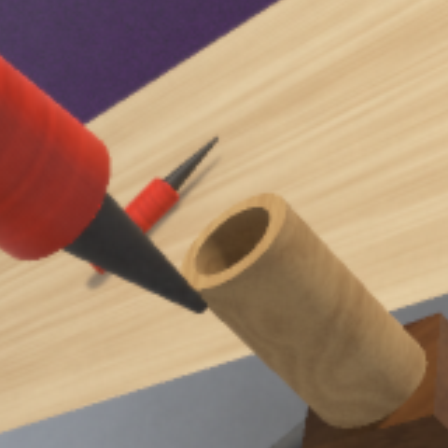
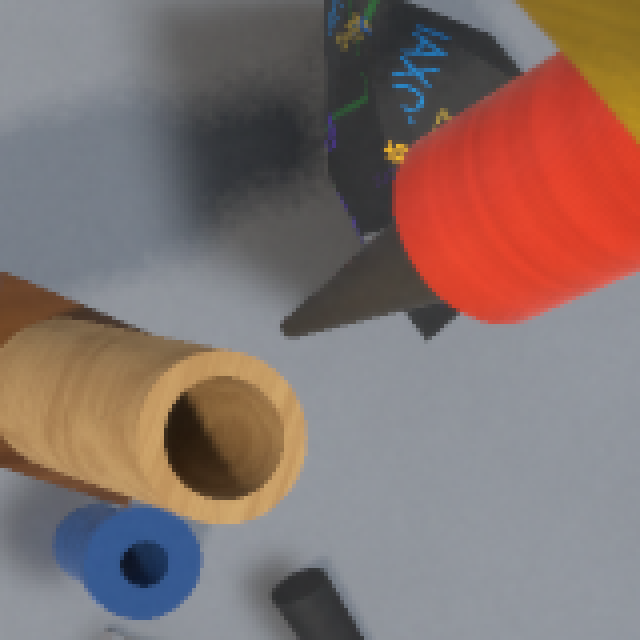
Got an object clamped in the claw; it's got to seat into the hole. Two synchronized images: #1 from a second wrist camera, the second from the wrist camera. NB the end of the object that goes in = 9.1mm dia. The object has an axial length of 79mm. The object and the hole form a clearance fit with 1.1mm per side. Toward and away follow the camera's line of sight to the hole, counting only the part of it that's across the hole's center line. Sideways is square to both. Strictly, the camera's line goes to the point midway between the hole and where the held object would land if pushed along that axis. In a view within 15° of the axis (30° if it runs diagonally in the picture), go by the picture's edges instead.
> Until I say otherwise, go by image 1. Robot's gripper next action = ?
Tilt the object's tail end 4° up in the image and 19° away from the camera, pivoting on its tip. Shift the object 8.2 mm up in the image and 8.4 mm away from the camera. Then slide it straight in.
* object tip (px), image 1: [201, 307]
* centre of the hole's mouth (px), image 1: [231, 241]
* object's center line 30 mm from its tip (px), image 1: [54, 199]
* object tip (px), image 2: [290, 328]
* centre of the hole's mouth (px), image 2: [226, 439]
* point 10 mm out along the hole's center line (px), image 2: [284, 455]
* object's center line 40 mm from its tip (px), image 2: [555, 189]
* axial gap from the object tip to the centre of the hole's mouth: 0.5 mm
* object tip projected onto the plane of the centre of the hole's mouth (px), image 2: [287, 328]
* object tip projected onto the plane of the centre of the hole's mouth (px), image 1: [203, 309]
